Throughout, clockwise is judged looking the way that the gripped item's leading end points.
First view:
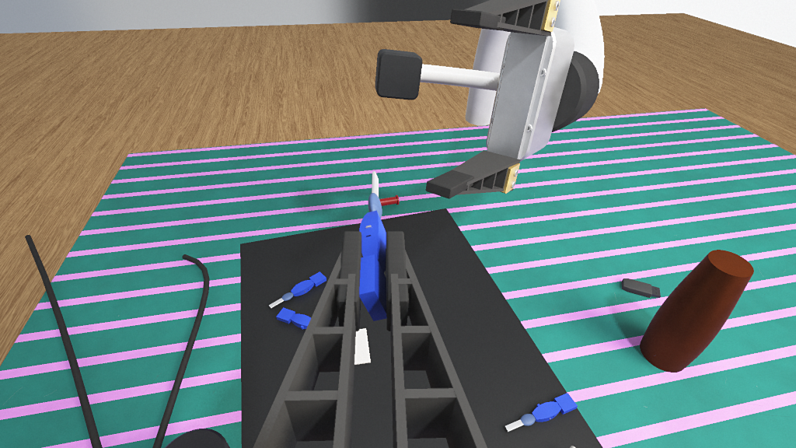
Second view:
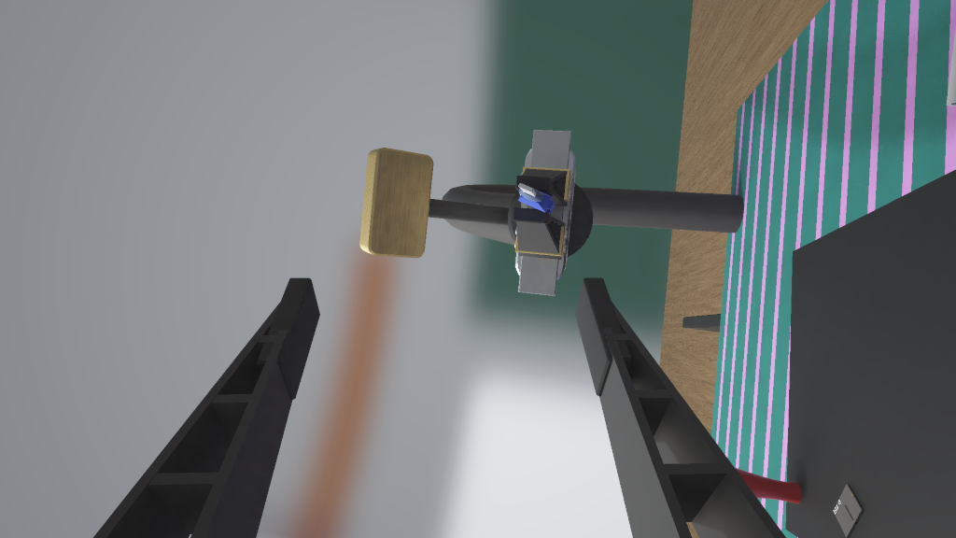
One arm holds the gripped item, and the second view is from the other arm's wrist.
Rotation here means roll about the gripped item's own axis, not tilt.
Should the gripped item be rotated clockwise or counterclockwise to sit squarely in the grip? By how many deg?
clockwise, 19°
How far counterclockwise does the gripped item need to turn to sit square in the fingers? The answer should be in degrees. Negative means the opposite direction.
-19
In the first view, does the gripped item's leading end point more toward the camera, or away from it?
away
